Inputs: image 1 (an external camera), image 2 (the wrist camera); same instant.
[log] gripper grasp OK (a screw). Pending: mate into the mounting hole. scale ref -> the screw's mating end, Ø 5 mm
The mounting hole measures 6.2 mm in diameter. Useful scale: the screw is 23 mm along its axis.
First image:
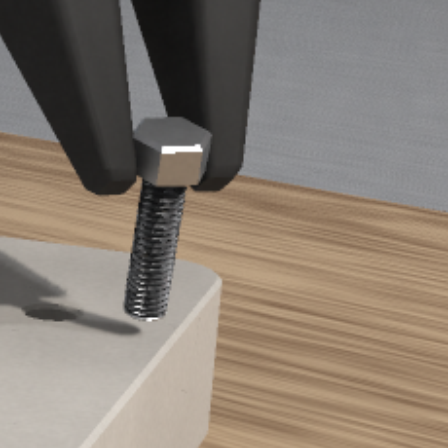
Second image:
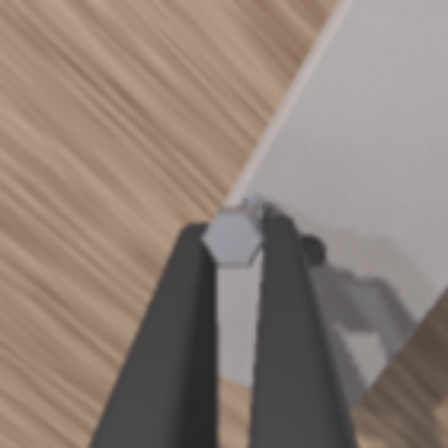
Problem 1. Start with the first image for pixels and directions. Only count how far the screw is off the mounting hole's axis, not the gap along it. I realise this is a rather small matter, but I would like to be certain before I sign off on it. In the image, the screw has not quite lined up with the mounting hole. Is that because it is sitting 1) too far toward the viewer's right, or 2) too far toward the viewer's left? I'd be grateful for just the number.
1
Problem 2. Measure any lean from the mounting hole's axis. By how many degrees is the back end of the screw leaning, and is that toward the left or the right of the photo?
3.2°, toward the right.
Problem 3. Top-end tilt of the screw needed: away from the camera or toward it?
The top end needs tilting 15.1° away from the camera.
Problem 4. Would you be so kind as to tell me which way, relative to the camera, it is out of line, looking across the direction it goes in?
Toward the camera
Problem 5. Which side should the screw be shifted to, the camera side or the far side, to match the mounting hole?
The far side, 6.8 mm.
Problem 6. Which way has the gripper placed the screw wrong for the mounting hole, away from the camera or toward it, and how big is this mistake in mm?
Toward the camera, 6.8 mm.
